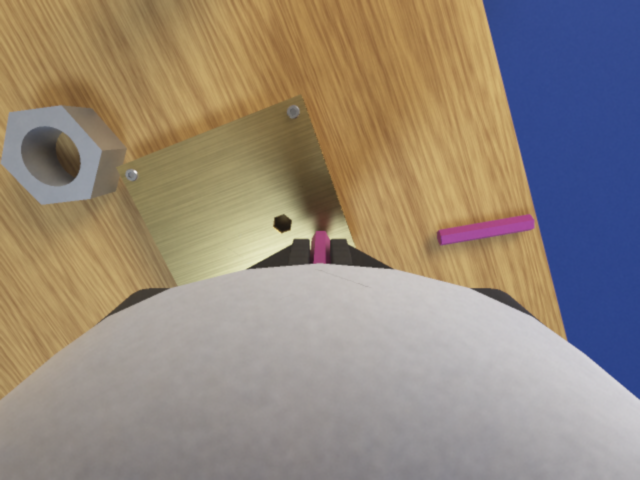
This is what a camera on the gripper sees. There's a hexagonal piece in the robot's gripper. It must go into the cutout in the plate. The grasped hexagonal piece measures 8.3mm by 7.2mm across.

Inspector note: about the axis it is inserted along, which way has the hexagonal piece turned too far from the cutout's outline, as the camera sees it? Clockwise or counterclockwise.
clockwise

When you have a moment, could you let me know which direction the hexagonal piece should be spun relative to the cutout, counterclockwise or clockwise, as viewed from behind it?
Counterclockwise

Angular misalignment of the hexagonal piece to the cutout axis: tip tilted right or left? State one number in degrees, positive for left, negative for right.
0.0

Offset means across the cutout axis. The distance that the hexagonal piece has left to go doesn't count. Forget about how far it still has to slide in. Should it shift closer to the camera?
Yes

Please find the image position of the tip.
(320,238)

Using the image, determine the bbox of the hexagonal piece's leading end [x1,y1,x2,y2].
[312, 230, 329, 245]

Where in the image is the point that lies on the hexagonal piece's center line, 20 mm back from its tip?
(320,252)

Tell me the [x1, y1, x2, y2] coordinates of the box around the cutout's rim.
[273, 214, 291, 233]

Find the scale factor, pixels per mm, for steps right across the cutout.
2.2

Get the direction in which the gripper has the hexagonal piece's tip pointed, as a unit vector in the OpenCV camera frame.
[0.01, -0.29, 0.96]

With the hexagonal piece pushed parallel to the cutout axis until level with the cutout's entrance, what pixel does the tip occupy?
(320,236)
